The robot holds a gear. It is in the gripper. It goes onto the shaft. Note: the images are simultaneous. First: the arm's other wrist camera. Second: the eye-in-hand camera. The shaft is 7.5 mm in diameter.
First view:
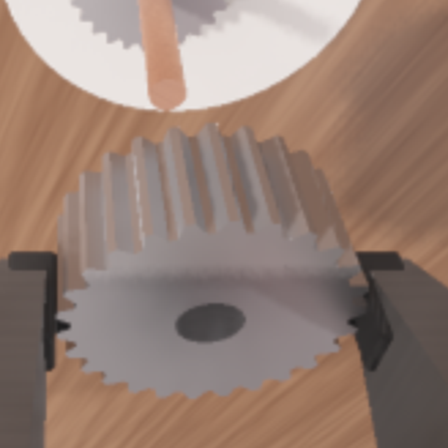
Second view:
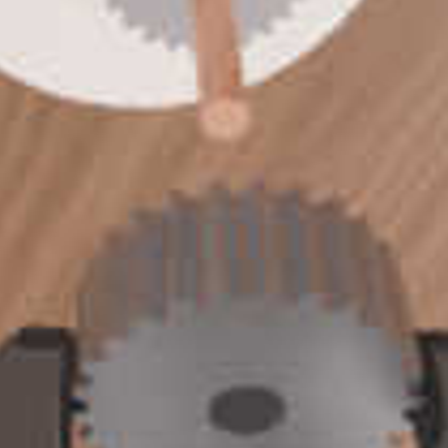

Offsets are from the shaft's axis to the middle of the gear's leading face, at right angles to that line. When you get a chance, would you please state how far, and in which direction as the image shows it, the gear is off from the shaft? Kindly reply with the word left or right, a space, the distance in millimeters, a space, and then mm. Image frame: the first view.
right 1 mm
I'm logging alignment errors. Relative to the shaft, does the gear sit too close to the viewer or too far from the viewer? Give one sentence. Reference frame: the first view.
It sits too close to the viewer.
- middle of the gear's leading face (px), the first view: (193, 227)
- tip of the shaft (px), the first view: (167, 95)
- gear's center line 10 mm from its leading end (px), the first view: (202, 280)
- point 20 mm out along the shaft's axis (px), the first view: (177, 165)
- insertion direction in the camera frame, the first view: [0.00, -0.69, 0.73]
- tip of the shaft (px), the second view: (225, 119)
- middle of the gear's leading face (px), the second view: (238, 304)
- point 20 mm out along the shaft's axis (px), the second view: (235, 211)
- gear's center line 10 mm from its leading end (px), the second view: (243, 364)
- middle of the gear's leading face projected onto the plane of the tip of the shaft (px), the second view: (219, 128)
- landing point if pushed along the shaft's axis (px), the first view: (172, 87)
